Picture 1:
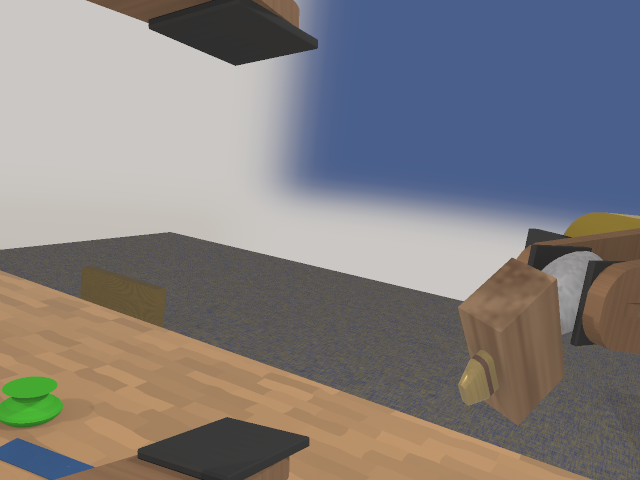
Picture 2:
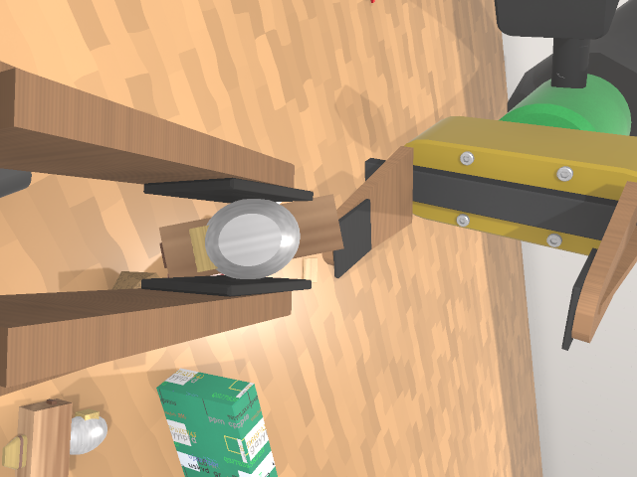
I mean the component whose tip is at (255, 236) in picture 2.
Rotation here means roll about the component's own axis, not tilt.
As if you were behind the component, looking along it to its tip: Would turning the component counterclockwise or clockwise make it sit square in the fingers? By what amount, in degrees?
13 deg clockwise
